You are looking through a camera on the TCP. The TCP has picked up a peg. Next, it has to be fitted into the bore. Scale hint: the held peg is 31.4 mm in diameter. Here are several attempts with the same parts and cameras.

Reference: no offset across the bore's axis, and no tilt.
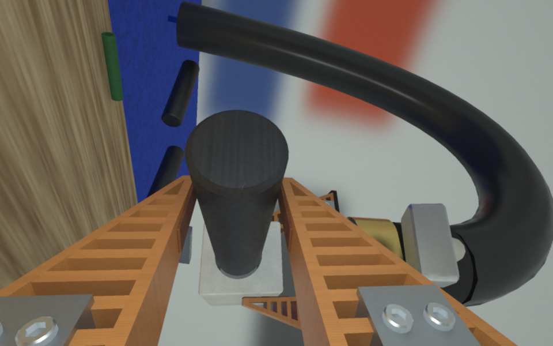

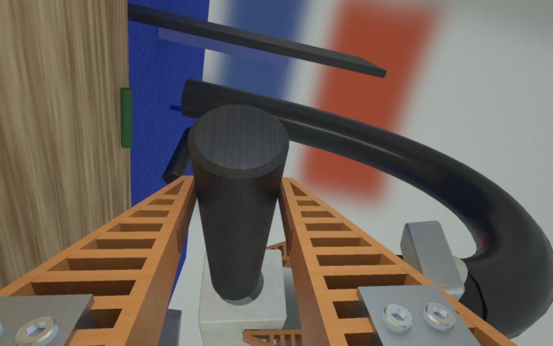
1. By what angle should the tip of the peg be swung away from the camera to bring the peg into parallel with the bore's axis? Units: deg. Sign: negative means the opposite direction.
-6.4
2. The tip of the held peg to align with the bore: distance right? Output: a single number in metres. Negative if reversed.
0.0032
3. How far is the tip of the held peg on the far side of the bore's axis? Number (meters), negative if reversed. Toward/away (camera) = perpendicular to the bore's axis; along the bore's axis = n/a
-0.0015
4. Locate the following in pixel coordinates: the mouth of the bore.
x=239, y=281
